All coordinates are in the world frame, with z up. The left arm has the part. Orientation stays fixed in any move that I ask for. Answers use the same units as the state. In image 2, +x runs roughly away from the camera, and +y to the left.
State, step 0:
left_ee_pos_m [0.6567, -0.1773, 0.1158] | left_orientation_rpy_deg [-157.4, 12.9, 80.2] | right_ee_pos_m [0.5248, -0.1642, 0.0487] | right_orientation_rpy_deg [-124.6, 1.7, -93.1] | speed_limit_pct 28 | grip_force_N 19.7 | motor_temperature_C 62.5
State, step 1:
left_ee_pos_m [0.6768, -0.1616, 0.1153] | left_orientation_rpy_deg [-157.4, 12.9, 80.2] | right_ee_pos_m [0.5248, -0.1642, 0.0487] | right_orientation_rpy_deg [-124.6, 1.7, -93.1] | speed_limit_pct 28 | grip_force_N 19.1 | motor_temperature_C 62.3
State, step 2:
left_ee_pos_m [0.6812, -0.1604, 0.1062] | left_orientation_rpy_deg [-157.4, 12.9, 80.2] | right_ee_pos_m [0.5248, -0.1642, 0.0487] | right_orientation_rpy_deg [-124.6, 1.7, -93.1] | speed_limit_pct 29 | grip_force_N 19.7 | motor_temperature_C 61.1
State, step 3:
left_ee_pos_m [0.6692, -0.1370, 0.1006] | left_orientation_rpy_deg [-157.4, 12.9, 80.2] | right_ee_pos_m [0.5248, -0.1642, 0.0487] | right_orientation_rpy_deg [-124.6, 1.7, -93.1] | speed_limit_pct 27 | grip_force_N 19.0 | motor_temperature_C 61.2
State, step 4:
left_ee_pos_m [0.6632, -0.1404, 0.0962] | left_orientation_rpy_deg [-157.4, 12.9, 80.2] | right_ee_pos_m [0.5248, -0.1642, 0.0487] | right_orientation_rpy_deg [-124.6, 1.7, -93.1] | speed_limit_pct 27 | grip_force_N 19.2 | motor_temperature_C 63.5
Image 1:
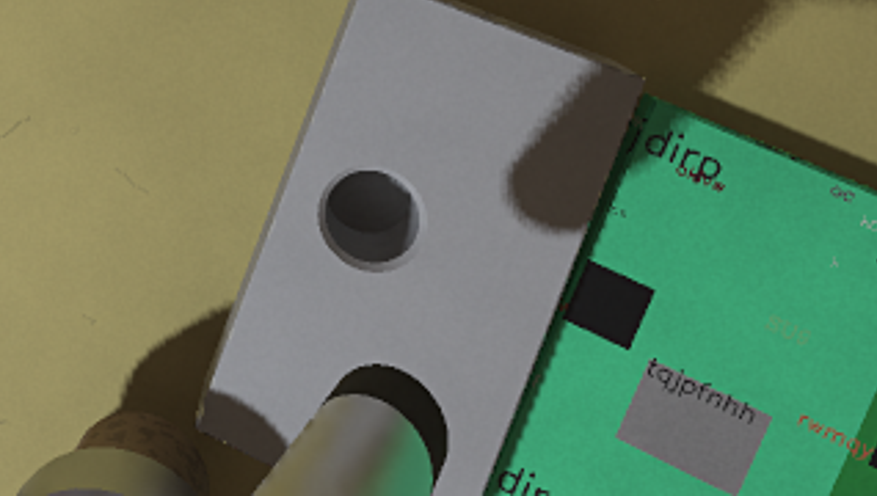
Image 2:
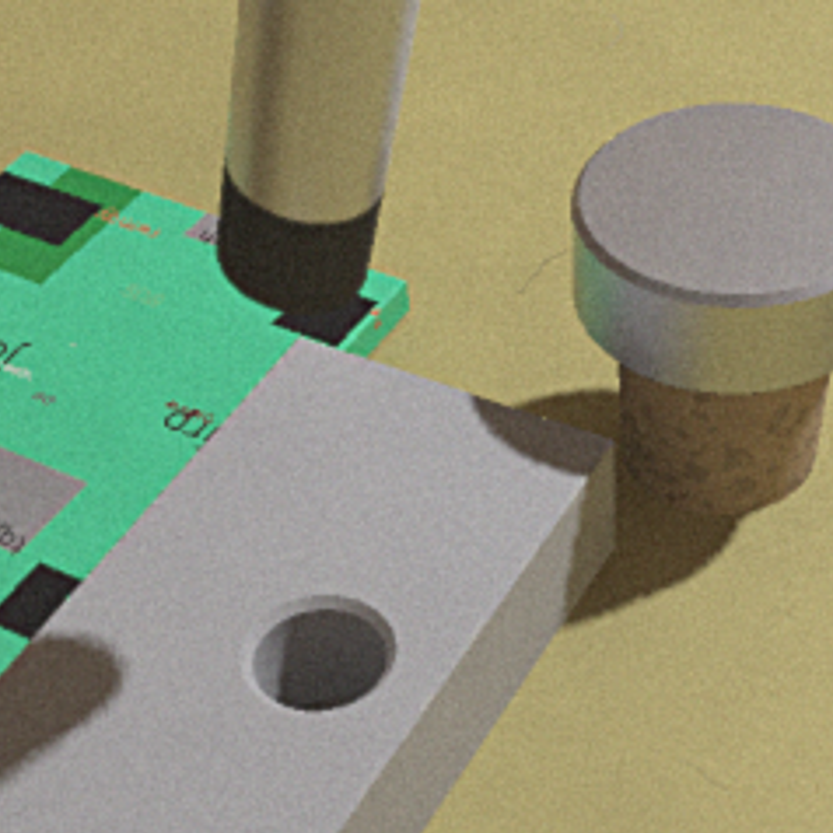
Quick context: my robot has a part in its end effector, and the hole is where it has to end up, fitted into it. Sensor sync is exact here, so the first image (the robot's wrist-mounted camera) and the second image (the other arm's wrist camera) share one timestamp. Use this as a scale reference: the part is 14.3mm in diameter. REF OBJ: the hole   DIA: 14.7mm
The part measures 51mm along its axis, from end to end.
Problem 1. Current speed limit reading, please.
27%
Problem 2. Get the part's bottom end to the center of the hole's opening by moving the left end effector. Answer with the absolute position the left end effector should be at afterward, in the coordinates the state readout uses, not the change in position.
[0.6508, -0.1379, 0.0551]
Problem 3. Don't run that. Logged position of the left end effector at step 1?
[0.6768, -0.1616, 0.1153]
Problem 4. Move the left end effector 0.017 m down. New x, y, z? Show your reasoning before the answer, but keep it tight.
Now at [0.6632, -0.1404, 0.0962]
Move by [0.0000, 0.0000, -0.0170]
x: 0.6632 + 0.0000 = 0.6632
y: -0.1404 + 0.0000 = -0.1404
z: 0.0962 - 0.0170 = 0.0792
=> [0.6632, -0.1404, 0.0792]
